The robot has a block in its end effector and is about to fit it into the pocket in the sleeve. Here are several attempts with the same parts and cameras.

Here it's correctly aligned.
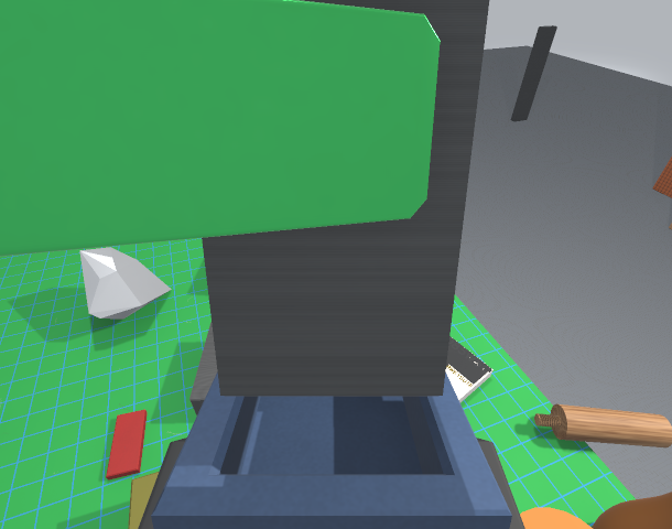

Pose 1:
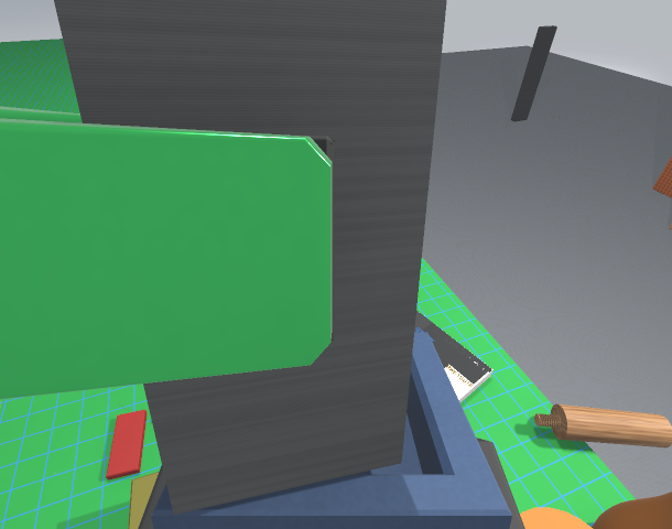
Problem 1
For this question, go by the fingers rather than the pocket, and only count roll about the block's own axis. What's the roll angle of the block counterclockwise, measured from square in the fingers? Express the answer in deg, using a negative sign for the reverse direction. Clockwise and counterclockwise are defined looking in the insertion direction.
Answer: 17
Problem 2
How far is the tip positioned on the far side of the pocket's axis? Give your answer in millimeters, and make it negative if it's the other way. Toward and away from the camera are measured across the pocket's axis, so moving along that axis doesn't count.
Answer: -4.6
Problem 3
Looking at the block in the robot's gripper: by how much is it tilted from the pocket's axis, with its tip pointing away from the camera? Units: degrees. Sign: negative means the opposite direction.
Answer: 3
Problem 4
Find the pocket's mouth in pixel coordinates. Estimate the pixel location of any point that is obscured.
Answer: [331, 394]
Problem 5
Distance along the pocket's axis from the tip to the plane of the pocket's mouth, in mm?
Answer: 1.2 mm

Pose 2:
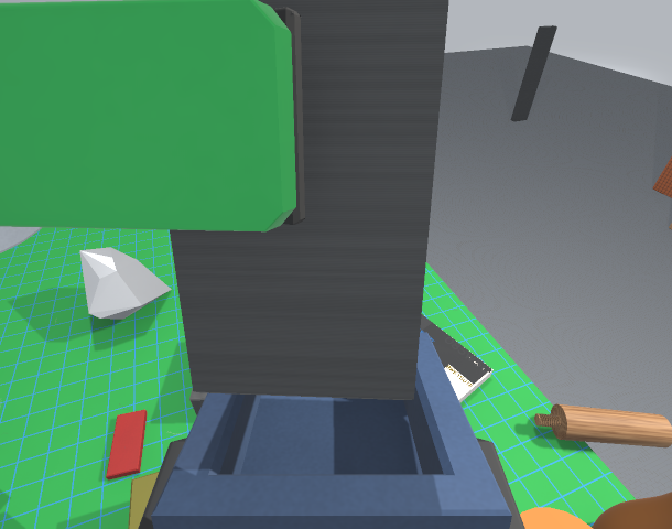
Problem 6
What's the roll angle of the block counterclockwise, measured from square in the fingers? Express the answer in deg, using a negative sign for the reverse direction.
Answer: 22
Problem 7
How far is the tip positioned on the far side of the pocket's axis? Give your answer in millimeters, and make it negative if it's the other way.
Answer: 0.1
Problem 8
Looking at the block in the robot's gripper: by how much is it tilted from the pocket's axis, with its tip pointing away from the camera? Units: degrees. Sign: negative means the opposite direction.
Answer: 0
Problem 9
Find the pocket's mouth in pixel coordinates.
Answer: [331, 394]
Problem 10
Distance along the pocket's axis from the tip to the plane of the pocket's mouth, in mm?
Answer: 9.7 mm
